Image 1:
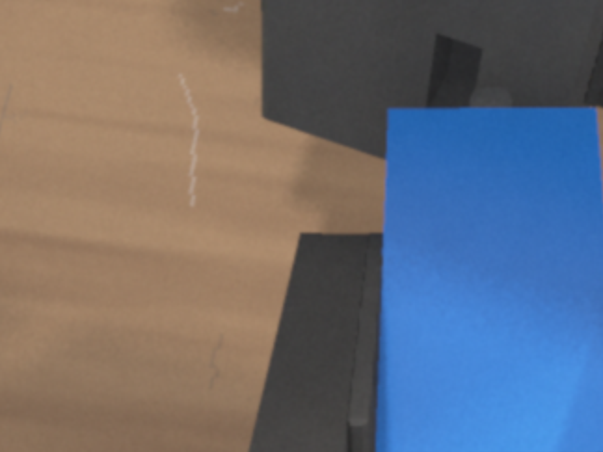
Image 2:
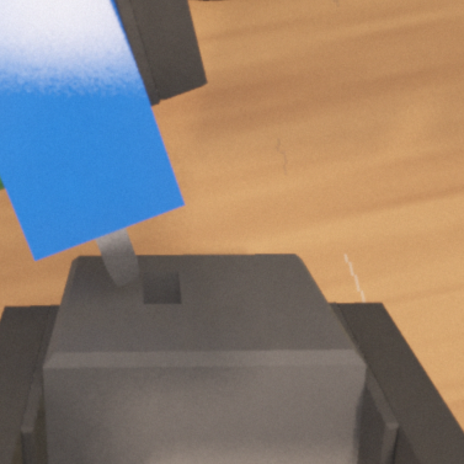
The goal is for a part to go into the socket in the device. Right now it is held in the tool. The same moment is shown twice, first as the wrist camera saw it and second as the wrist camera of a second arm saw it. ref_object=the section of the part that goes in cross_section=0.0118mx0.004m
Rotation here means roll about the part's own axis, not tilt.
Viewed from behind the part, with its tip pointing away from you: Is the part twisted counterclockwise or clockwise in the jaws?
Counterclockwise
